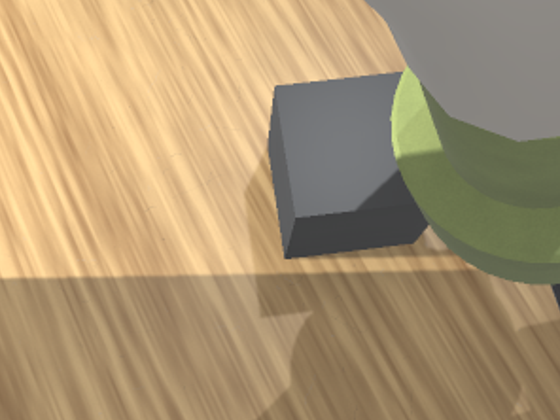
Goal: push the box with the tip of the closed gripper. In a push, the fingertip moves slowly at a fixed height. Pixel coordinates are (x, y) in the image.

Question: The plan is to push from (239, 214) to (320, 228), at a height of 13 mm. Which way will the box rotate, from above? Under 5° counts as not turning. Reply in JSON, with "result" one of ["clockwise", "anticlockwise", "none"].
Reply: {"result": "anticlockwise"}
